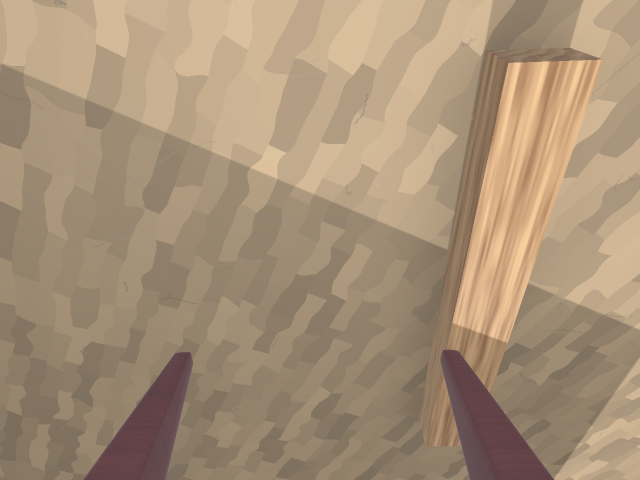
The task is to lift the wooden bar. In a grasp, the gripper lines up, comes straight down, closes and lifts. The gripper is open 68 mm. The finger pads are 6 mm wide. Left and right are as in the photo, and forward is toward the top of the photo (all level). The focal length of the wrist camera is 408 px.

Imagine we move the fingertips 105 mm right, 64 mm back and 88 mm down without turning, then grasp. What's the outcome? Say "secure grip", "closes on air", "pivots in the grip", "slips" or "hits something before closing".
hits something before closing
